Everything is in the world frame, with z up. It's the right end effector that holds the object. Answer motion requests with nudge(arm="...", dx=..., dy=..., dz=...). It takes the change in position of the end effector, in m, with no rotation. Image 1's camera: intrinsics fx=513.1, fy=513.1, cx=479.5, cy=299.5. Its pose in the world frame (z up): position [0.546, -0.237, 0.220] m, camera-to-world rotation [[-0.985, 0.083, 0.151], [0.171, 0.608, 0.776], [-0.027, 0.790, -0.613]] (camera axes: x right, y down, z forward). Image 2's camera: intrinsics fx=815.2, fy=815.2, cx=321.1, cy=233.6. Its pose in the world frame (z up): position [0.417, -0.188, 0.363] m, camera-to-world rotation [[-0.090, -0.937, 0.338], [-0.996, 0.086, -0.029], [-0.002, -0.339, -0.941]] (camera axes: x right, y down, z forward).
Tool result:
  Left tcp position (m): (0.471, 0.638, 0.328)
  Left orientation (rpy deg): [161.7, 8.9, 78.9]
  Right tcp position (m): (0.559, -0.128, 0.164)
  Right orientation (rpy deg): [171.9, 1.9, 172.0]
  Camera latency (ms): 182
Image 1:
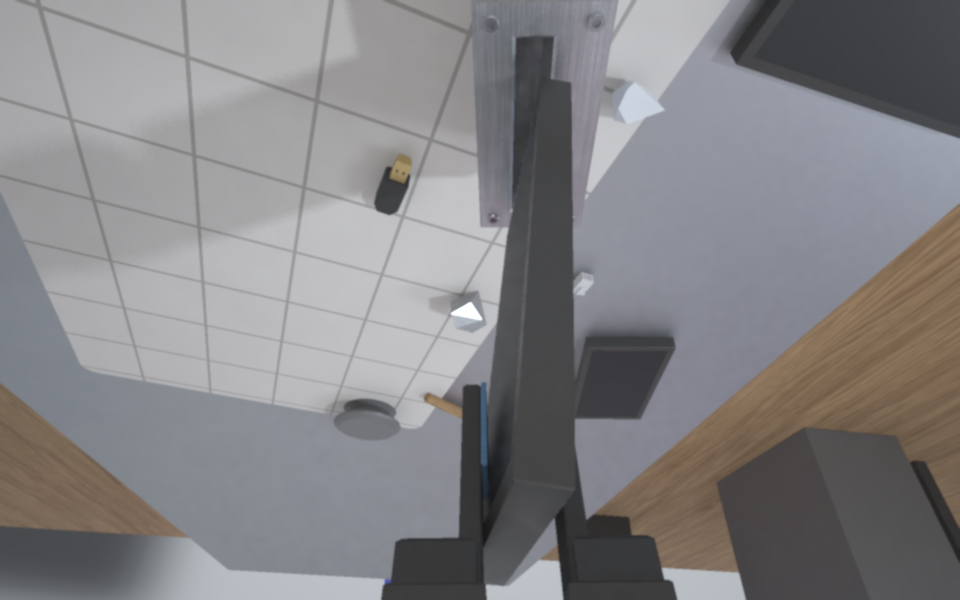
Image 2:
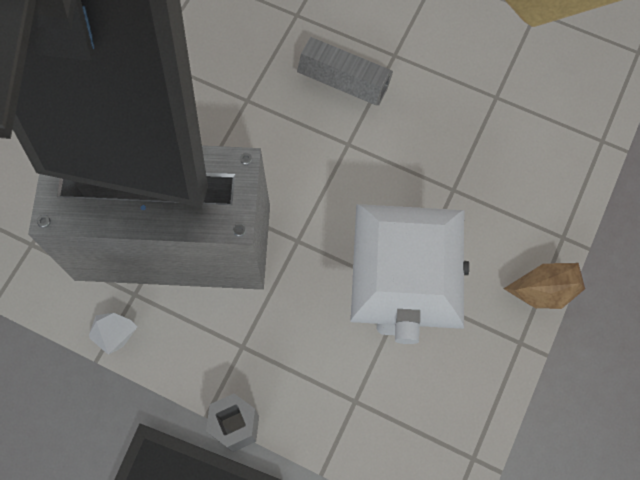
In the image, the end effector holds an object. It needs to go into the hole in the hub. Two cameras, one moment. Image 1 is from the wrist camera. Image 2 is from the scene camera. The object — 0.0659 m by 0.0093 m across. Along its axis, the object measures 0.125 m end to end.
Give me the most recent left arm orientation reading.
[161.7, 8.9, 78.9]
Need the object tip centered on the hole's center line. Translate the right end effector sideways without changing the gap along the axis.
nudge(arm="right", dx=0.001, dy=-0.008, dz=0.000)
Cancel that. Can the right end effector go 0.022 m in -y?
nudge(arm="right", dx=0.000, dy=-0.022, dz=0.000)
